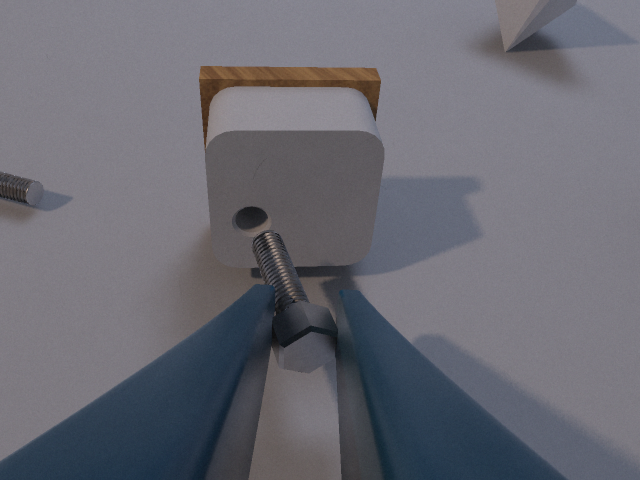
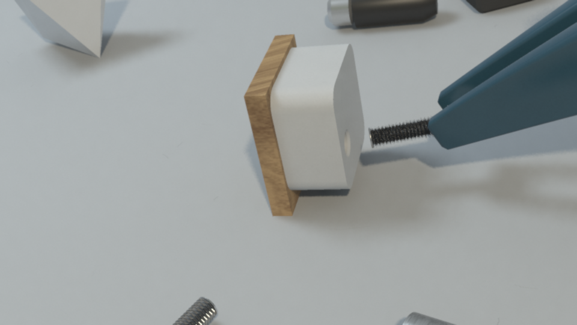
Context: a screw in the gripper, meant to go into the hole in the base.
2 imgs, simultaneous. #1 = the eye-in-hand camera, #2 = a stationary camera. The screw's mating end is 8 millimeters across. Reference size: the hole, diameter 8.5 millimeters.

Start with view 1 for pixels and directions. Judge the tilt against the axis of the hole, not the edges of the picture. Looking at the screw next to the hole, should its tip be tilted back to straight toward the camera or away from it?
Its tip should be tilted back toward the camera.
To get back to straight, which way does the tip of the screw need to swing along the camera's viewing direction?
Toward the camera
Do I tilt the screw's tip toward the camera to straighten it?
Yes.
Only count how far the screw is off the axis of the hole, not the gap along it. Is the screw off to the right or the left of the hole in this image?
The right
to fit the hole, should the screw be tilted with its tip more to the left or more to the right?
right
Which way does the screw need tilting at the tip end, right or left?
Right
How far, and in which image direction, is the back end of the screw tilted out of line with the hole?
12° to the right
